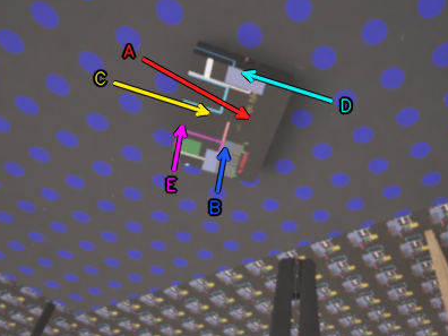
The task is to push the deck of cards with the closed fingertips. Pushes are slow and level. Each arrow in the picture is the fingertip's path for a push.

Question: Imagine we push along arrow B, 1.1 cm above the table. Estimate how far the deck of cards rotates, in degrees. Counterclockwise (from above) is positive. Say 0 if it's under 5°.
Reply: 0
